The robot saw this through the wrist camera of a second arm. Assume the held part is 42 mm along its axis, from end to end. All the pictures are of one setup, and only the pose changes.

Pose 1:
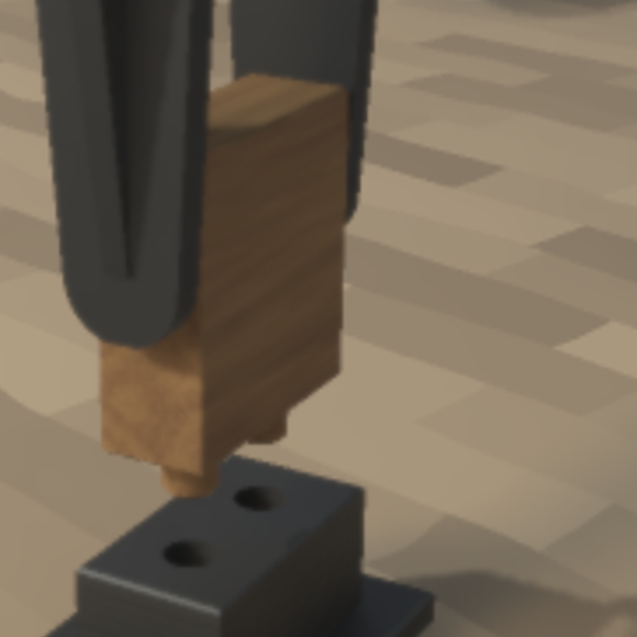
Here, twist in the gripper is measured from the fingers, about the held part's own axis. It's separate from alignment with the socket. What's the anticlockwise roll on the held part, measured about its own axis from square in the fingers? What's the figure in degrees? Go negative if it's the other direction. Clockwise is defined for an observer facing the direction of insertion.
0
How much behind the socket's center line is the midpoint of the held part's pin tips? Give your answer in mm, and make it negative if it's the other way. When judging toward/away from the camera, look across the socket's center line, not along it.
0.0
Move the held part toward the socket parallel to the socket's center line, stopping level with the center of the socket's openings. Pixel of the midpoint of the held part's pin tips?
[226, 525]
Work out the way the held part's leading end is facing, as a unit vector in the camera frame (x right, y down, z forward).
[0.00, 0.92, 0.40]

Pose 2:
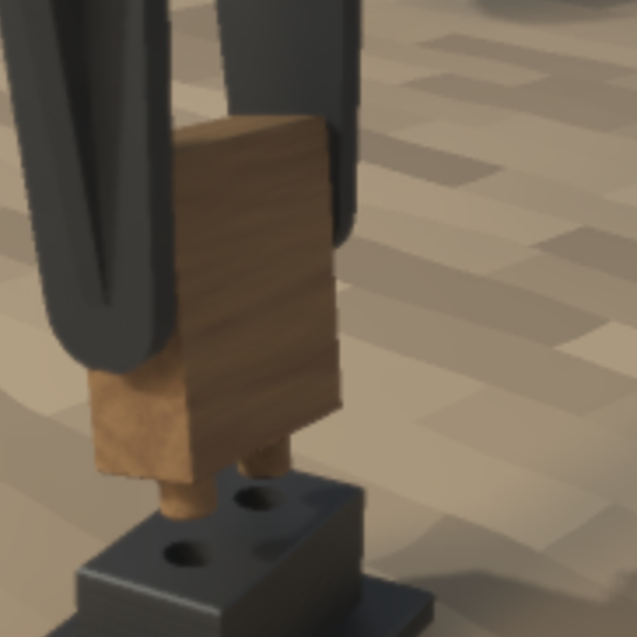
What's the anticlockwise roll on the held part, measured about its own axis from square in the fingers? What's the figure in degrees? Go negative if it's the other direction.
1
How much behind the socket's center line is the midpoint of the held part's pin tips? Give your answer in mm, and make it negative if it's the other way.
-2.1
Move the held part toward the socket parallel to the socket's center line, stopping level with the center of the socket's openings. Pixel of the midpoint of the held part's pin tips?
[228, 533]
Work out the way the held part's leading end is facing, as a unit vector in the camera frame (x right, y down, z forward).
[0.07, 0.97, 0.24]

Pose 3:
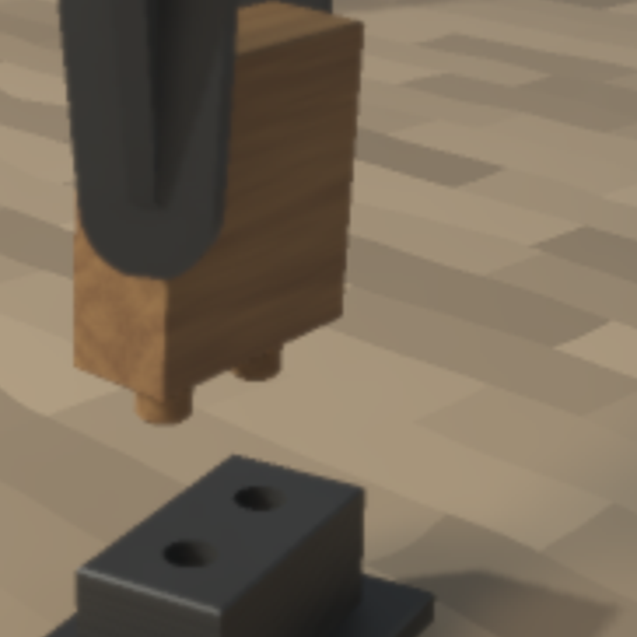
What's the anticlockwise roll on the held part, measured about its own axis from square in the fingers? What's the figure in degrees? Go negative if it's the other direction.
-22
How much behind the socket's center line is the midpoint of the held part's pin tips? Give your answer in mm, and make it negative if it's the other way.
-0.1
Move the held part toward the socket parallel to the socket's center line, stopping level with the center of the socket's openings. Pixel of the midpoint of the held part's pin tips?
[210, 525]
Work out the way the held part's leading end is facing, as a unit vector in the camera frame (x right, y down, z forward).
[-0.04, 0.91, 0.42]

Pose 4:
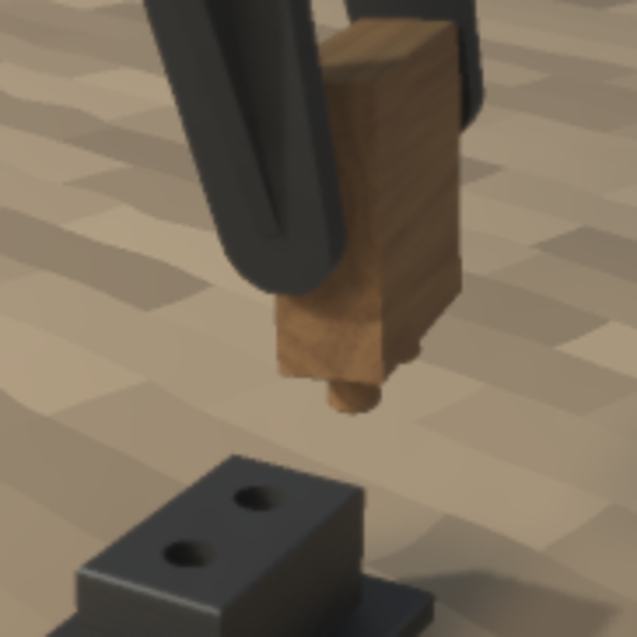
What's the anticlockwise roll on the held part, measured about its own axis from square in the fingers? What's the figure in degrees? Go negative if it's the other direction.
8
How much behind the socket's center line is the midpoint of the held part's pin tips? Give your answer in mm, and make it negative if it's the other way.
18.2
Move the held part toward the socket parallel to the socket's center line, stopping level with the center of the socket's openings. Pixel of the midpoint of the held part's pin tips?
[372, 462]
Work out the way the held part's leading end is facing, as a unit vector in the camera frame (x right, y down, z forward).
[0.06, 0.92, 0.38]

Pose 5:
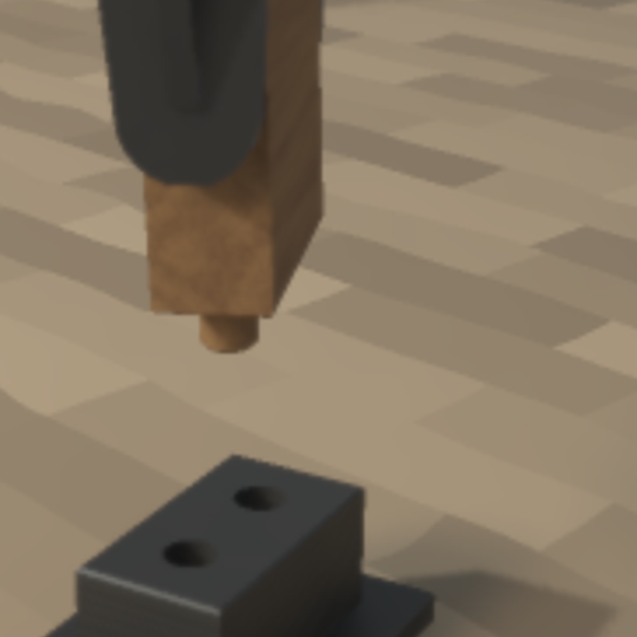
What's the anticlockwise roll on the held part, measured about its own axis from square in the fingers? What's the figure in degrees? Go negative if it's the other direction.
0
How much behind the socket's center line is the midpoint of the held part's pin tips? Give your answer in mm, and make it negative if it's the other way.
-1.9
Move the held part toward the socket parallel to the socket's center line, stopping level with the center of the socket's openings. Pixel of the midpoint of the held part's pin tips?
[243, 532]
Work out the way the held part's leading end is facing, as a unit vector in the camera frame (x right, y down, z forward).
[0.04, 0.92, 0.39]

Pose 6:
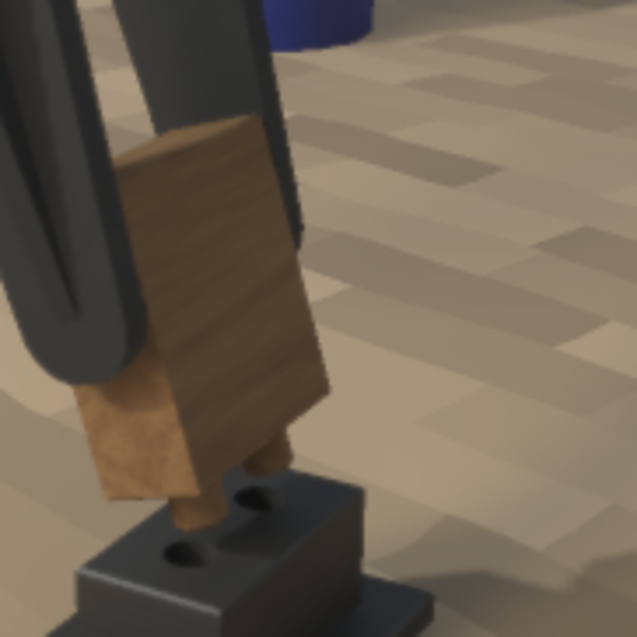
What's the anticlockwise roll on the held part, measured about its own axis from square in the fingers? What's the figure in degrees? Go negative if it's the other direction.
0
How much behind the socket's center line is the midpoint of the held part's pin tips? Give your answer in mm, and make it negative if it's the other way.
1.6
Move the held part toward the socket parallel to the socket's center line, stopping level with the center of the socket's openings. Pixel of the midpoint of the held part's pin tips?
[237, 518]
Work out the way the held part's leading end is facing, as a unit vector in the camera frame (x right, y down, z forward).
[0.26, 0.94, 0.24]

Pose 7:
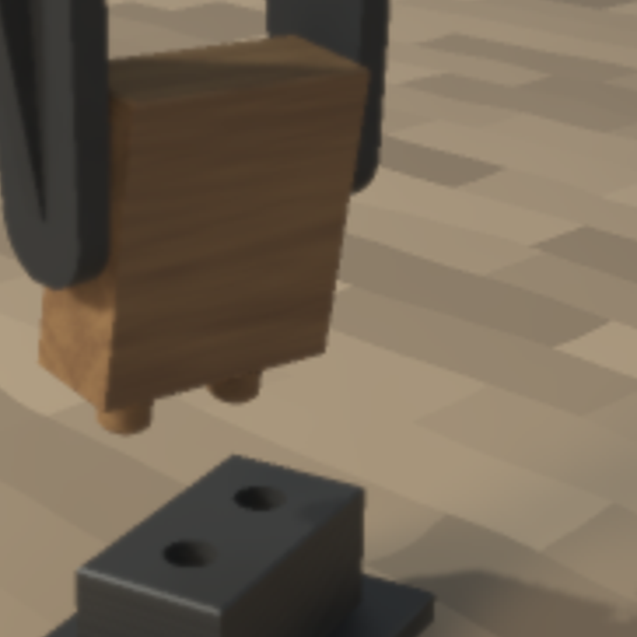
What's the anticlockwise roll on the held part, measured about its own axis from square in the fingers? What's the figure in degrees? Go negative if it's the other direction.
-1
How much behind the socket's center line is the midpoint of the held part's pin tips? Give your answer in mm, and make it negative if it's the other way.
3.6
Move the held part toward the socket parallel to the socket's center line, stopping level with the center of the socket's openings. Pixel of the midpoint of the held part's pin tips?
[179, 511]
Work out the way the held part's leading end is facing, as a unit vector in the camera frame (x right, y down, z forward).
[-0.11, 0.88, 0.46]

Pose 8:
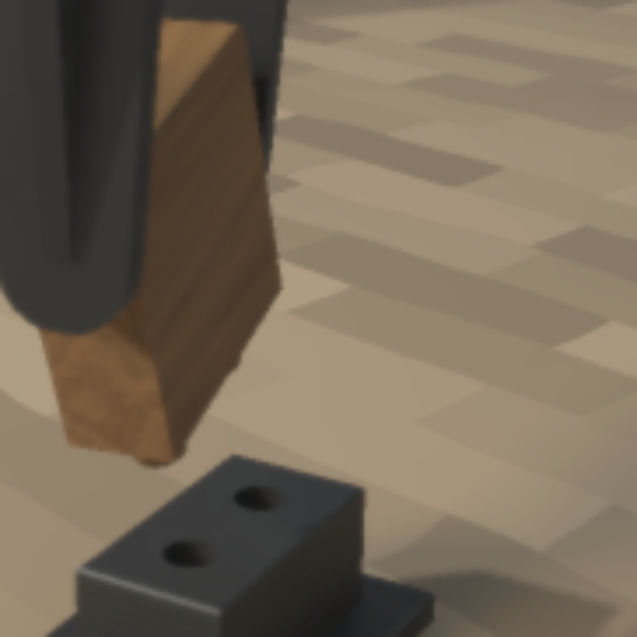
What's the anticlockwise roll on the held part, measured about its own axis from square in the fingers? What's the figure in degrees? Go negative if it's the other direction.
-5
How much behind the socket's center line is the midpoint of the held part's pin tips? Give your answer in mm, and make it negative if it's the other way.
2.1
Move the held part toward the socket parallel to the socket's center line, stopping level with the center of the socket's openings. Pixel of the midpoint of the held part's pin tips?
[189, 516]
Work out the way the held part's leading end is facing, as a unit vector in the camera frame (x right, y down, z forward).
[0.15, 0.78, 0.61]
